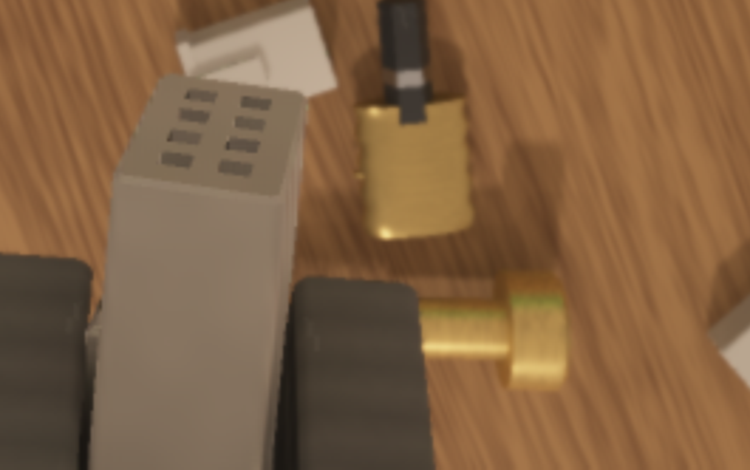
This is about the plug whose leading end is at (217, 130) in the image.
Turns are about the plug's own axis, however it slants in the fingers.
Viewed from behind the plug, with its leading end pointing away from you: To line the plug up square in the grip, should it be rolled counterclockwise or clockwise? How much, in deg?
clockwise, 10°
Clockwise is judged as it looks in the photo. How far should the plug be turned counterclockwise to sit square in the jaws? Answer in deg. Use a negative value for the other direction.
10
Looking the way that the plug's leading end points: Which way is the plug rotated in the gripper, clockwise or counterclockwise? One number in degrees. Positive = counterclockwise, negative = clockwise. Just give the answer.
10
